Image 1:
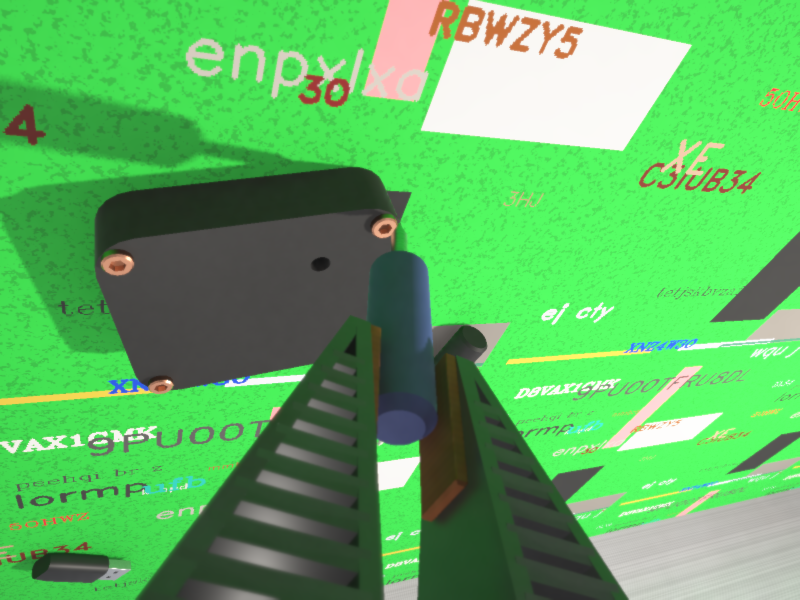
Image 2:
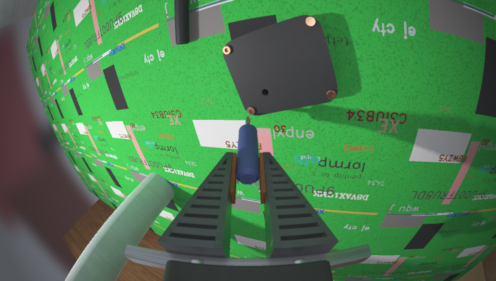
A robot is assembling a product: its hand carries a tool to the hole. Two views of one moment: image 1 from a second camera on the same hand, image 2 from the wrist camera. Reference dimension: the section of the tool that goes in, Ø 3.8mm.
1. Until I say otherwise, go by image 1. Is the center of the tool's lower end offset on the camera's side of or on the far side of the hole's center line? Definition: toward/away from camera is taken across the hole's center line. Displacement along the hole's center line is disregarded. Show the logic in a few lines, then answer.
Image 1: tip at (399, 223), hole at (320, 264)
Image 2: tip at (248, 115), hole at (265, 92)
Let g be the gap along the axis, d the offset away from image 1's camera, and s the offset to the right in image 1
s ≈ 21.5 mm
In image 1 it looks -3.9 mm out along the axis: 0.74 g + 0.67 d - 0.06 s = -3.9
In image 2 it looks 2.3 mm across the axis (right is positive): -0.97 d - 0.24 s = 2.3
Solving: g = 3.4 mm, d = -7.7 mm
So: Camera's side

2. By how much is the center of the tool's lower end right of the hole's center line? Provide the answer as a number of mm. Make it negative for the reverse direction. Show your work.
Tip at (399, 223), hole at (320, 264)
Gap along the axis ≈ 3.4 mm
Pushed straight in, it lands at (395, 214)
Its miss has a component of 87.1 px right
Scale that way ≈ 4.04 px/mm
Offset = 87.1 / 4.04 = 21.6 mm
So: 21.6

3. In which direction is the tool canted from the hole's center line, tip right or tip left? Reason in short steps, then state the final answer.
Tip at (399, 223)
50 mm back along its center line: (398, 371)
If it were straight, that would be at (475, 399)
The difference has a component of 64.5 px left
At about 5.44 px/mm, that's 64.5 / 5.44 = 11.9 mm
Its tail end leans asin(11.9 / 50) = 14° that way, so its tip points right
So: Right

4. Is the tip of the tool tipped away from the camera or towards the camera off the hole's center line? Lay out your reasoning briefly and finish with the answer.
If it were straight, the tool would be seen about 47° from end-on
It's seen about 31° from end-on
Its tail end leans 47 - 31 = 16° towards the camera, so its tip points away from the camera
So: Away
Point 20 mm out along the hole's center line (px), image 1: (339, 325)
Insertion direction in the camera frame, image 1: [-0.29, -0.75, 0.60]
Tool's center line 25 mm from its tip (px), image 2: (248, 135)
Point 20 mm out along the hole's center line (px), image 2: (256, 102)
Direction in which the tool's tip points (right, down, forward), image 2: [0.00, -0.62, 0.79]
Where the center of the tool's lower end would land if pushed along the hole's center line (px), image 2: (249, 113)

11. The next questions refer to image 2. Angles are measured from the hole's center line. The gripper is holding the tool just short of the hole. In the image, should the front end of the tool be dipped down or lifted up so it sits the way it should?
down

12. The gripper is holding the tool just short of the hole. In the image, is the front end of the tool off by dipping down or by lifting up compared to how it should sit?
up
